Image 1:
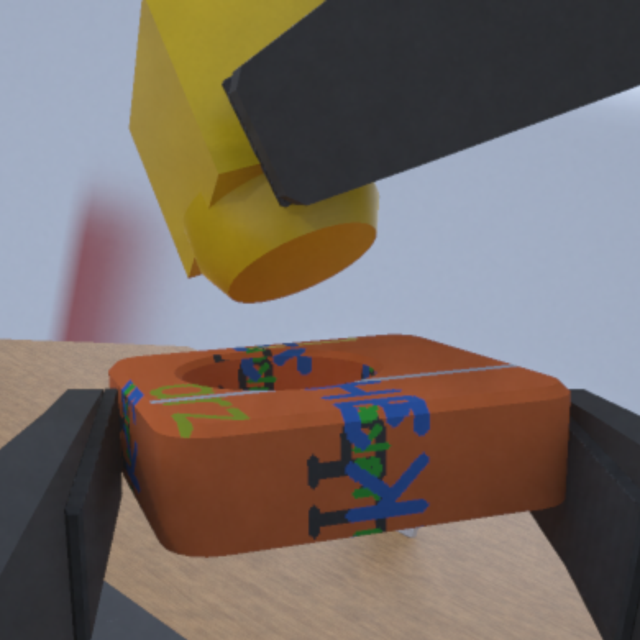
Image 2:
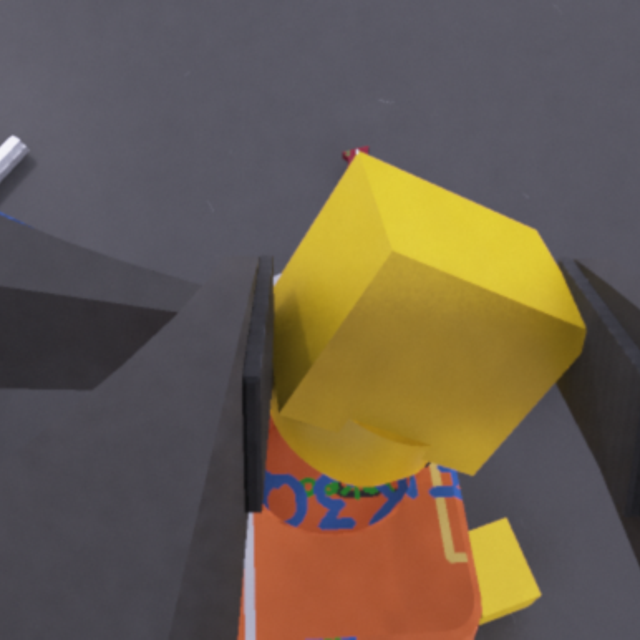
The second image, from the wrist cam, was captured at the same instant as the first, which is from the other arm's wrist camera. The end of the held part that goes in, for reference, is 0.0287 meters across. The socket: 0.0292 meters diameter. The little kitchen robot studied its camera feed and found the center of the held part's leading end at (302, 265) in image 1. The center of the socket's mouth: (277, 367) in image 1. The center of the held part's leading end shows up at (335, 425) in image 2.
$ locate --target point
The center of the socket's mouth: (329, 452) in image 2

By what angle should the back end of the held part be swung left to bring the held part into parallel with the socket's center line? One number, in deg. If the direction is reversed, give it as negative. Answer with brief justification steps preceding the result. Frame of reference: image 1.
Leading end at (302, 265)
30 mm back along its center line: (229, 96)
If it were straight, that would be at (297, 50)
The difference has a component of 71.1 px left
At about 6.77 px/mm, that's 71.1 / 6.77 = 10.5 mm
Its back end leans asin(10.5 / 30) = 20° that way, so its leading end points right
=> -20

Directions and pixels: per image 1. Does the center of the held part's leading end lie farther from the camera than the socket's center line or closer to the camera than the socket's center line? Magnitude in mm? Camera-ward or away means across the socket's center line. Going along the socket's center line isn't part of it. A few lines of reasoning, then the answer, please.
Image 1: leading end at (302, 265), socket at (277, 367)
Image 2: leading end at (335, 425), socket at (329, 452)
Let g be the gap along the axis, d the offset away from image 1's camera, and s the offset to the right in image 1
s ≈ 4.0 mm
In image 1 it looks 15.0 mm out along the axis: 0.98 g + 0.19 d = 15.0
In image 2 it looks 0.7 mm across the axis (right is positive): 0.97 d - 0.22 s = 0.7
Solving: g = 15.0 mm, d = 1.6 mm
=> farther, 1.6 mm

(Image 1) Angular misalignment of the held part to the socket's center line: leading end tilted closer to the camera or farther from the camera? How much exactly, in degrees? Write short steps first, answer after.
If it were straight, the held part would be seen about 85° from end-on
It's seen about 109° from end-on
Its back end leans 109 - 85 = 24° farther from the camera, so its leading end points closer to the camera
=> closer, 24°

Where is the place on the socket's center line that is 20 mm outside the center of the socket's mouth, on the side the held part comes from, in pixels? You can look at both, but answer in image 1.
(274, 232)

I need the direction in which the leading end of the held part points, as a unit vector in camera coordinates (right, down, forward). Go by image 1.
[0.36, 0.91, -0.23]

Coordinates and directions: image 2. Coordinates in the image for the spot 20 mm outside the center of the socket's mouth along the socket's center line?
(332, 384)

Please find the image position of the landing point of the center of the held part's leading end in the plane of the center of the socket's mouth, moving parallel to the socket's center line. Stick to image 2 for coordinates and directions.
(332, 474)

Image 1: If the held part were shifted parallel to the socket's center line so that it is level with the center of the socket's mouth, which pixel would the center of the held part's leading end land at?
(304, 364)
